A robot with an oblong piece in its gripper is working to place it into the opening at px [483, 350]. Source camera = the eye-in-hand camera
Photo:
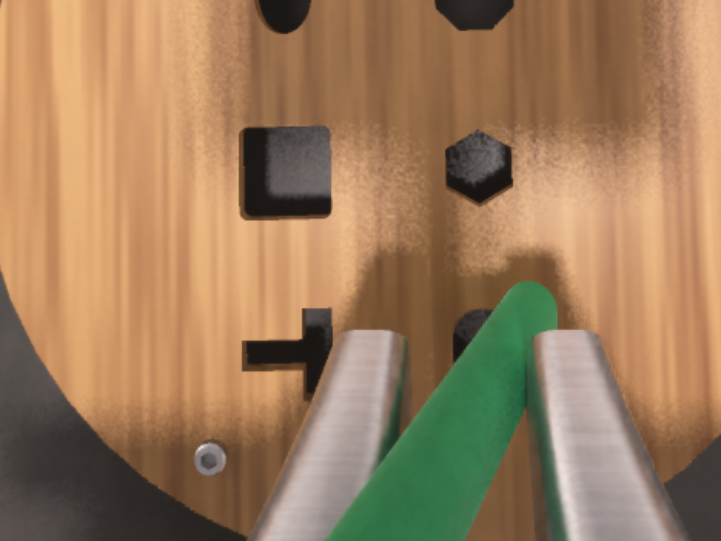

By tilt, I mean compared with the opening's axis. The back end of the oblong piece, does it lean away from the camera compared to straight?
No
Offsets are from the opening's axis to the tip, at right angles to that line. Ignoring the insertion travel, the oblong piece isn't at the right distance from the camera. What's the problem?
It's too close to the camera.
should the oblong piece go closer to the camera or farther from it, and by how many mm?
farther from the camera, 5.2 mm
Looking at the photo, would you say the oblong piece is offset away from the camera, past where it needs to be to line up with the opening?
No
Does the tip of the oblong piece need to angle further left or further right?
Further left
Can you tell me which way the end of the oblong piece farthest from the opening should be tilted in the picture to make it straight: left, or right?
Right
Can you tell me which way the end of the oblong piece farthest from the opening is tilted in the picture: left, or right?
Left
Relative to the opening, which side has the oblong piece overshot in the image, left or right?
Right
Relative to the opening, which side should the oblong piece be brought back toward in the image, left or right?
Left
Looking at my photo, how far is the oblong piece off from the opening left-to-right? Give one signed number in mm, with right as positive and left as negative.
+6.5 mm
